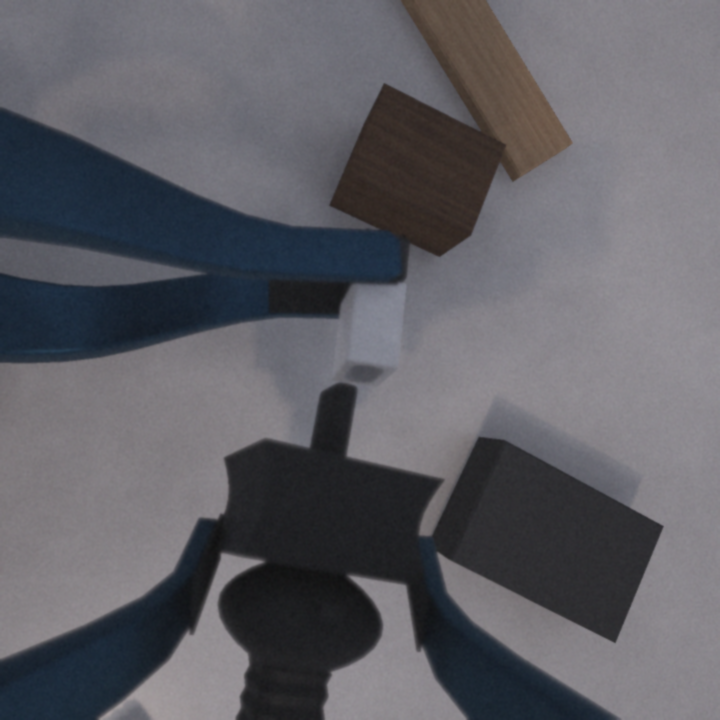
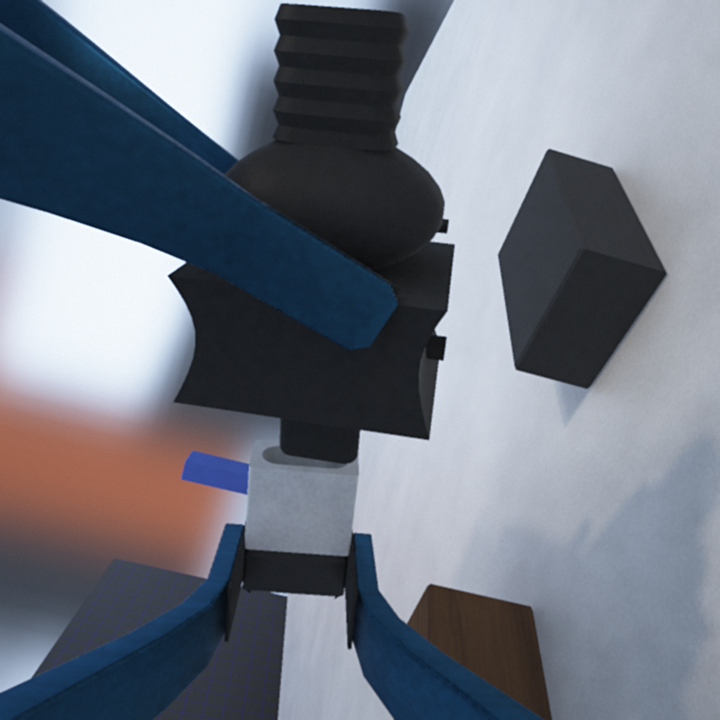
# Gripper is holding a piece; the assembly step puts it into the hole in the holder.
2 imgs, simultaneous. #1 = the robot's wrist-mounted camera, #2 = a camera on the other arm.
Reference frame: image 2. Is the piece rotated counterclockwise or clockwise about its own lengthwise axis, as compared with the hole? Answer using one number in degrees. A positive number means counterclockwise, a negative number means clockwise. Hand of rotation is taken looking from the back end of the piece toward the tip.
-11
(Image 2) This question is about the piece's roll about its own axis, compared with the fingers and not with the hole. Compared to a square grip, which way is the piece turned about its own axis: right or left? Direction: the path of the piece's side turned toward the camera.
left
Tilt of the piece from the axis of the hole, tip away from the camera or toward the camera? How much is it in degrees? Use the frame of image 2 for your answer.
away, 4°
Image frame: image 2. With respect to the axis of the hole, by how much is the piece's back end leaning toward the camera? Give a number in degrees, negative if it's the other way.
4
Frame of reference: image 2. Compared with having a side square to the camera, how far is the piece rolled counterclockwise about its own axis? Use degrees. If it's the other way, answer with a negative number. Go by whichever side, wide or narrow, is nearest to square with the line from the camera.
-11
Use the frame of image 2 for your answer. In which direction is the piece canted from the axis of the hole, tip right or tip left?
right
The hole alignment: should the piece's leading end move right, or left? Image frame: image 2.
left
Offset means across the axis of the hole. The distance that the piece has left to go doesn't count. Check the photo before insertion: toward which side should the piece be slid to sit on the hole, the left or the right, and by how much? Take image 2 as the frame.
The left, 2 mm
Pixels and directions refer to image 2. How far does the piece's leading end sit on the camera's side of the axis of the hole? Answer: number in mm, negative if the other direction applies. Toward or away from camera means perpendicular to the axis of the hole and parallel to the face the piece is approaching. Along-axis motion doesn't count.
4
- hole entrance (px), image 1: (363, 374)
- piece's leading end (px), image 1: (338, 390)
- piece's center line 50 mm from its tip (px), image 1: (281, 703)
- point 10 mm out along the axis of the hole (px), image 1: (357, 431)
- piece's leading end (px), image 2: (318, 452)
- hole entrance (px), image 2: (305, 457)
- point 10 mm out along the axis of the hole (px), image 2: (311, 398)
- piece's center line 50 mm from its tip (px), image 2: (339, 90)
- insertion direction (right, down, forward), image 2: [-0.11, 0.93, 0.36]
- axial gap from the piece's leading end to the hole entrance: 3 mm
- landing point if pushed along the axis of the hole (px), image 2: (316, 470)
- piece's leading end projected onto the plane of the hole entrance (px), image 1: (340, 373)
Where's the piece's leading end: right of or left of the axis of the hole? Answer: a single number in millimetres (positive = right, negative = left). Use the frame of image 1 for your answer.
-4
